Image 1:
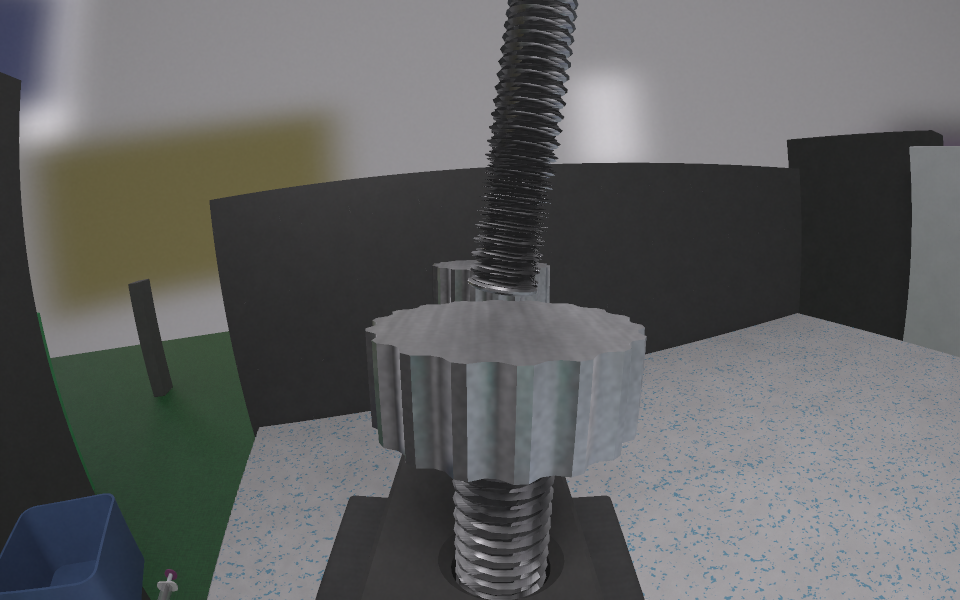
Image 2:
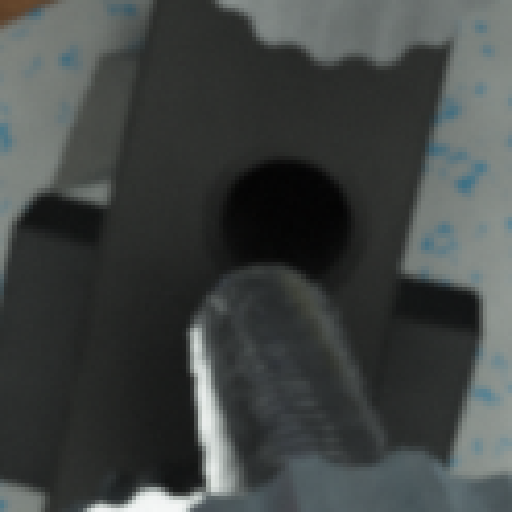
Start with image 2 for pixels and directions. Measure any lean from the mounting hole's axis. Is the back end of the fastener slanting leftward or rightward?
It slants rightward.
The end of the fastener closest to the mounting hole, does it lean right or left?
It leans left.
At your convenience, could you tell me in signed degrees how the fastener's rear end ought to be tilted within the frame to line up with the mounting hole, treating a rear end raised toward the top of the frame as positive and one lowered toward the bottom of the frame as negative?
+4°
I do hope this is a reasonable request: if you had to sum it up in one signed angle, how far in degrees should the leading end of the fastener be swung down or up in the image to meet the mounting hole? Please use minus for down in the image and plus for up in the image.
-4°
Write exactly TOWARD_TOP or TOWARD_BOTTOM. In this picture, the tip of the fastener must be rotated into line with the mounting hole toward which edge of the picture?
TOWARD_BOTTOM
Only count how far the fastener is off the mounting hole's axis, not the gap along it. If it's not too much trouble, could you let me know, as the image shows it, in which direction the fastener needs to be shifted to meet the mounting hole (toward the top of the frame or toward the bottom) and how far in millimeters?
Toward the top of the frame, 4 mm
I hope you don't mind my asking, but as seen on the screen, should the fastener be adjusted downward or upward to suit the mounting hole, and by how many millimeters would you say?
Upward, 4 mm
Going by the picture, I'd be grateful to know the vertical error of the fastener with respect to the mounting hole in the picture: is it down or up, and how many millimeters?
Down, 4 mm
